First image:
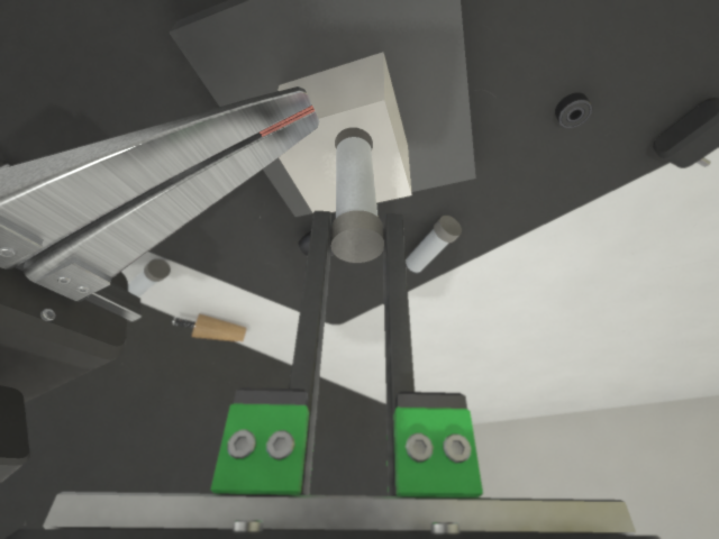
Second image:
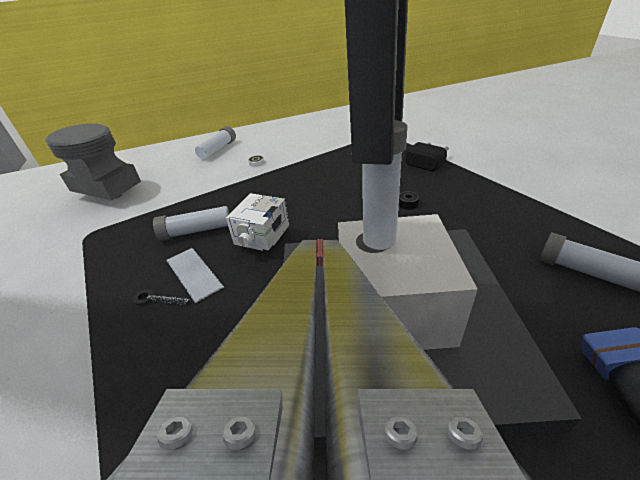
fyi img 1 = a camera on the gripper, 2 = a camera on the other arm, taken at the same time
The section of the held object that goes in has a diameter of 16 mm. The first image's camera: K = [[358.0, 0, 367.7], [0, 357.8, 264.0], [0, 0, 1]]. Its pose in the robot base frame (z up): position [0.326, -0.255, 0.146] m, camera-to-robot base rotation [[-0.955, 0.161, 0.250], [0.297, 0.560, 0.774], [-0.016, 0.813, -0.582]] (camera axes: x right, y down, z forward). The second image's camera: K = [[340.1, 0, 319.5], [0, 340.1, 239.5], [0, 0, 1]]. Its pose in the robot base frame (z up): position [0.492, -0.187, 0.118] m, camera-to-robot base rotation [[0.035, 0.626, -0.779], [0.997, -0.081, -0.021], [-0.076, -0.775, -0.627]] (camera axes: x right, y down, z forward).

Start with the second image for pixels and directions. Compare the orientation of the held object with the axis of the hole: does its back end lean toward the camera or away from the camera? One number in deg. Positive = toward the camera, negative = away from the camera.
-4.0
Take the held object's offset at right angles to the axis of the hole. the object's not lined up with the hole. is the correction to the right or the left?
to the left
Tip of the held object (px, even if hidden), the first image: (353, 151)
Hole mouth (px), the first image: (353, 144)
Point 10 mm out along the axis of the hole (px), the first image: (353, 158)
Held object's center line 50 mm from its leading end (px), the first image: (357, 234)
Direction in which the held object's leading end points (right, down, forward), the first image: [-0.05, -0.80, 0.60]
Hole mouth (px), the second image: (373, 241)
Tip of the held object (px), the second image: (379, 241)
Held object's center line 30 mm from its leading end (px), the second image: (381, 185)
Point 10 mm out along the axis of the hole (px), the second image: (373, 225)
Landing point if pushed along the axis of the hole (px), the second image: (379, 242)
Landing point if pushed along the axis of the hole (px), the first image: (353, 150)
